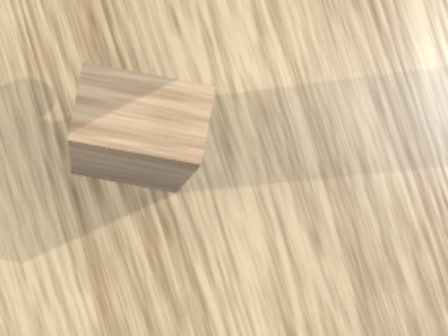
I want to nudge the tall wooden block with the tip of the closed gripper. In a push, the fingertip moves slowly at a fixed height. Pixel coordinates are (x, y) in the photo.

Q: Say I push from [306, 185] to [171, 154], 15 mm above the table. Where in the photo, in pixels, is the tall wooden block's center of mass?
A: [134, 135]

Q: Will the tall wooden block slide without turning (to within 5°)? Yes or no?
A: Yes
